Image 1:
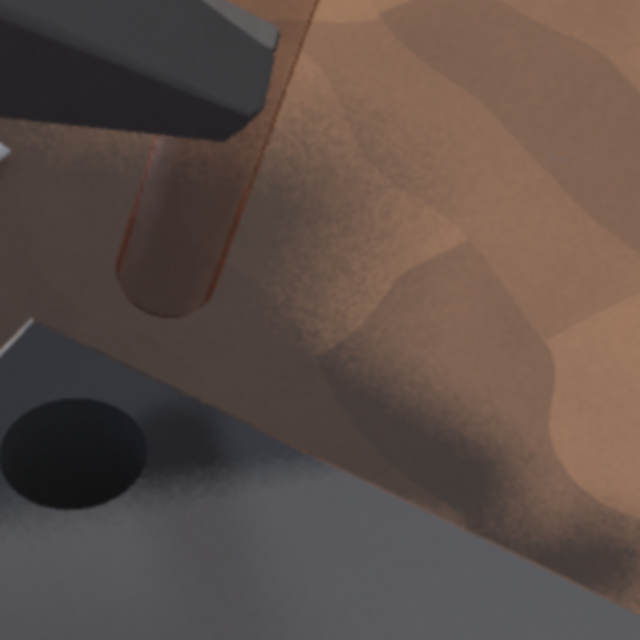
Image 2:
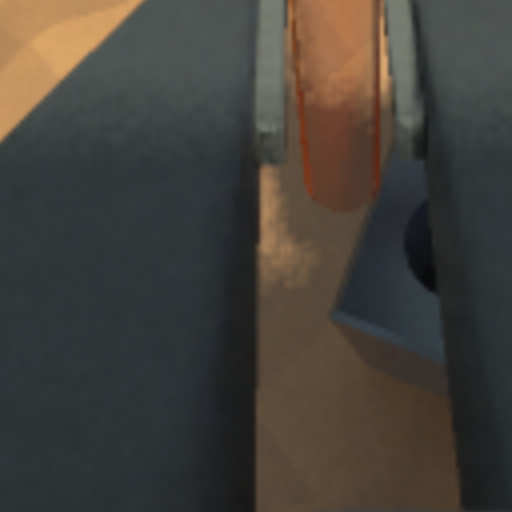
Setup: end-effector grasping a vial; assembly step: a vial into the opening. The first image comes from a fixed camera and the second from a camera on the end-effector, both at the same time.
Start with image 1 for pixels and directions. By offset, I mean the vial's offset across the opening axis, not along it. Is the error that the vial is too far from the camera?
Yes
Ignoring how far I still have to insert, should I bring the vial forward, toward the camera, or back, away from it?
I should bring it forward.
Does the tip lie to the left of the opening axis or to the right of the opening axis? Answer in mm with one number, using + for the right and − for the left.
9
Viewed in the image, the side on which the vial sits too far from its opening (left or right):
Right
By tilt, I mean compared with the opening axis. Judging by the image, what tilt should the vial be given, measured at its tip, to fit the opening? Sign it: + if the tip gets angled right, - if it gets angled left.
12°
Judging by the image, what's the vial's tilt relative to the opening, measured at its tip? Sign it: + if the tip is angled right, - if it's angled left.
-12°
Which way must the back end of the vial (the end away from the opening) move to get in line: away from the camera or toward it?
Away from the camera
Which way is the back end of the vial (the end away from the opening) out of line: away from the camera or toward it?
Toward it
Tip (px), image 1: [164, 279]
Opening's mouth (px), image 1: [73, 453]
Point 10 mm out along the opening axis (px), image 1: [66, 372]
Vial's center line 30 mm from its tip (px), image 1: [238, 61]
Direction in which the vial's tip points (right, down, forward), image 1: [-0.20, 0.60, 0.78]
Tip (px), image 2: [342, 180]
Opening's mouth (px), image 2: [457, 244]
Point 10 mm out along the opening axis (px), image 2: [452, 224]
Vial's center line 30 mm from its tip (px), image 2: [335, 26]
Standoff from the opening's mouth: 10 mm
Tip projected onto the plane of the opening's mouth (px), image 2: [352, 200]
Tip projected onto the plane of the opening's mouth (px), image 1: [167, 356]
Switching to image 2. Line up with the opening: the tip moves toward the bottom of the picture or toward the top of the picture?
Down
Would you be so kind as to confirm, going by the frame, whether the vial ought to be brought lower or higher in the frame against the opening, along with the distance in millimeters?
Lower, 5 mm
